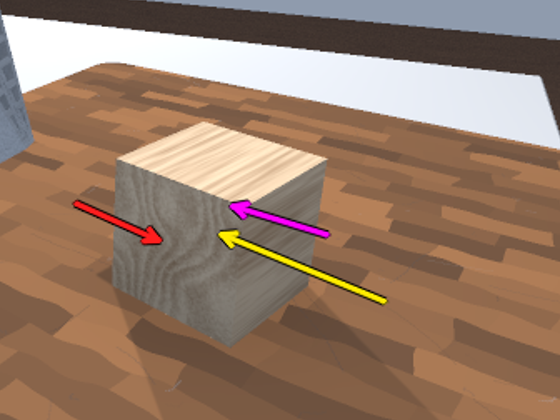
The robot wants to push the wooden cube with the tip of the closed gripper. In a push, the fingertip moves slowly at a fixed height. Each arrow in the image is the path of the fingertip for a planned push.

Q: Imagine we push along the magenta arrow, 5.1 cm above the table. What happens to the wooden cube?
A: It slides, and turns clockwise by about 30° (seen from above).
